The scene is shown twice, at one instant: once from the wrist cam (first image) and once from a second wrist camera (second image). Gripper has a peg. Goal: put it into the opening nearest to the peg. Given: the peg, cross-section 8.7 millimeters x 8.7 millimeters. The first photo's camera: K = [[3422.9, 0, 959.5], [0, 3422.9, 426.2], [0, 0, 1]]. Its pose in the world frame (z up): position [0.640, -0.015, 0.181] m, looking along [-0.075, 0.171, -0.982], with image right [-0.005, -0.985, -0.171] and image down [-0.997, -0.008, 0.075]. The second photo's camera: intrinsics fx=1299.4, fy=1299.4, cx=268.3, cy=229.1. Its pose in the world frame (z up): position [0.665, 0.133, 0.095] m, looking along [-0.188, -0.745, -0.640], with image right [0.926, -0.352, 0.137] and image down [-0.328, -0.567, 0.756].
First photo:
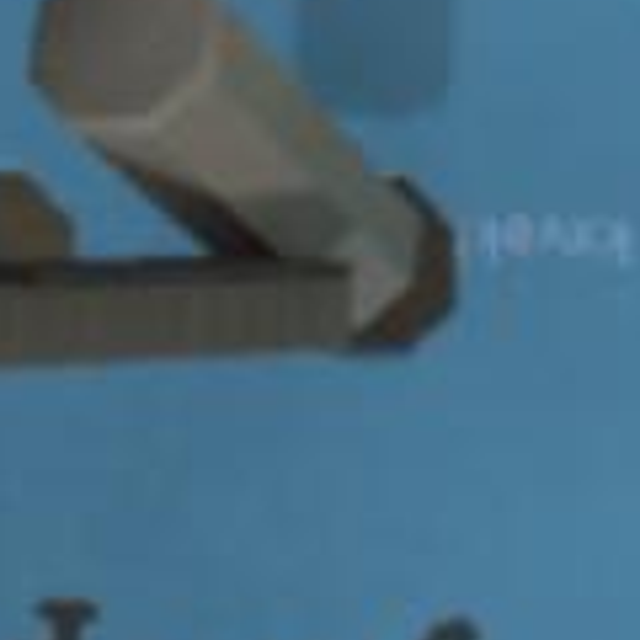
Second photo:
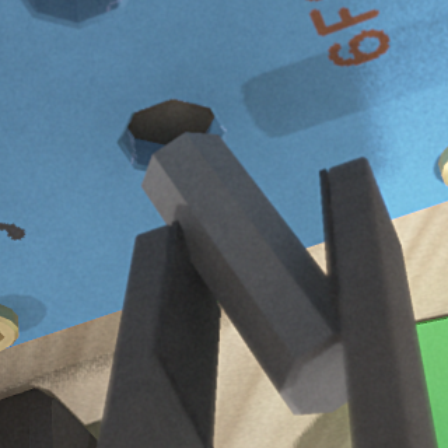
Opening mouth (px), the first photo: x=368, y=264
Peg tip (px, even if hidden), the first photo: x=339, y=251
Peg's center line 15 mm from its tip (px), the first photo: x=236, y=150
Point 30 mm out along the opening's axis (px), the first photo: x=138, y=283
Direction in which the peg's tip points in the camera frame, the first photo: [0.15, 0.27, 0.95]
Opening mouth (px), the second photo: x=173, y=139
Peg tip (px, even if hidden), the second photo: x=184, y=168
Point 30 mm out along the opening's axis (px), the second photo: x=206, y=399
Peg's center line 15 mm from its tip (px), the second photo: x=255, y=267
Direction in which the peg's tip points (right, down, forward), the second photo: [-0.45, -0.60, 0.66]
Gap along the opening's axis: 4.3 mm
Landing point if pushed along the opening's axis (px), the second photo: x=180, y=136
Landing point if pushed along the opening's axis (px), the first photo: x=367, y=249
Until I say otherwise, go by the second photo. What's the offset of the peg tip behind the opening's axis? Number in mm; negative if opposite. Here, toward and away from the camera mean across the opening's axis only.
-0.3
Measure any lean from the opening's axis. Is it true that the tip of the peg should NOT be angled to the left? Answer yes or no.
yes
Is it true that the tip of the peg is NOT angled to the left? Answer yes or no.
no
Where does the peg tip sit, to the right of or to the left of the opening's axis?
Right
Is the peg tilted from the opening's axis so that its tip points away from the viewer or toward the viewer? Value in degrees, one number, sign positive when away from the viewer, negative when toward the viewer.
6.2
